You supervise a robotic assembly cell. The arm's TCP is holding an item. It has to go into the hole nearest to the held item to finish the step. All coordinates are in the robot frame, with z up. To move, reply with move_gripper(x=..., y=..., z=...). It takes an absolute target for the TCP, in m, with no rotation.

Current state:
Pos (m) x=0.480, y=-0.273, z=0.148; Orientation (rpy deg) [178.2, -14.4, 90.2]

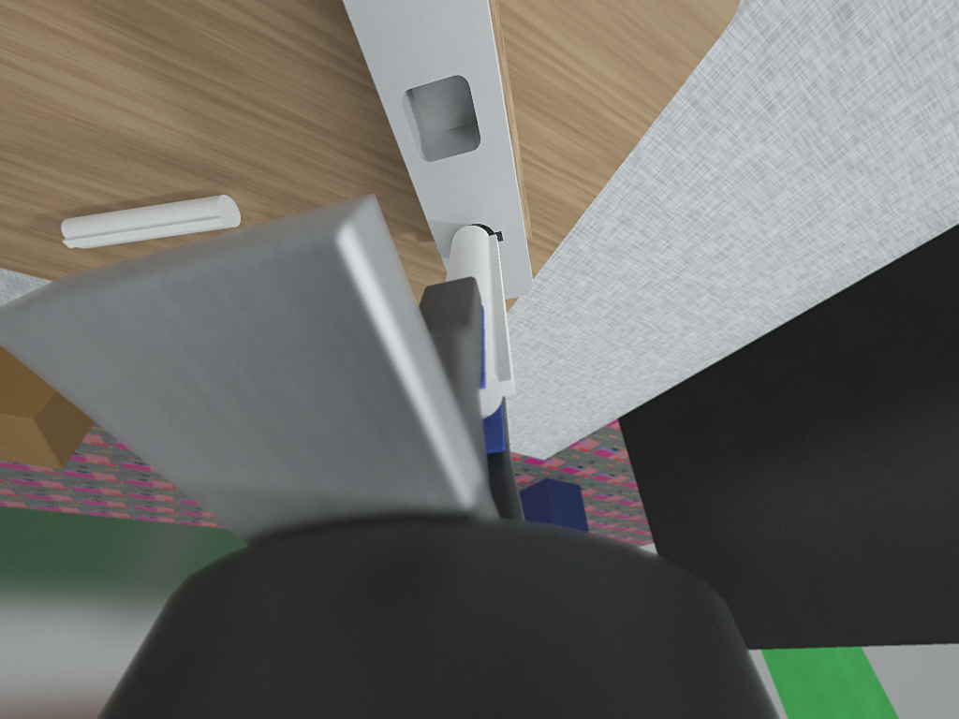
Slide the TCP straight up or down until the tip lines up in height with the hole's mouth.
move_gripper(x=0.480, y=-0.273, z=0.146)
